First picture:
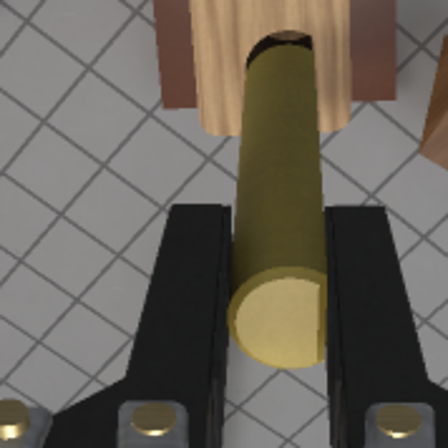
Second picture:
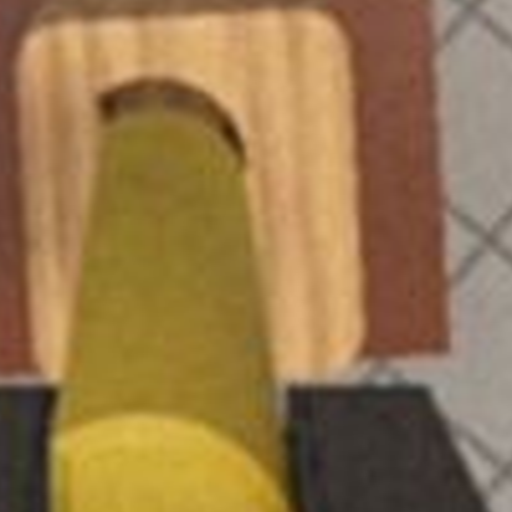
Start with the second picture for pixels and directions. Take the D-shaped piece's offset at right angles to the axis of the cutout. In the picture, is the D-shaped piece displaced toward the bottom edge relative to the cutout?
Yes
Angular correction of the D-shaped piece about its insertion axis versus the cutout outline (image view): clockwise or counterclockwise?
counterclockwise
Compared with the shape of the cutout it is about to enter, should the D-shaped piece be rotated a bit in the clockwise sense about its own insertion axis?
No
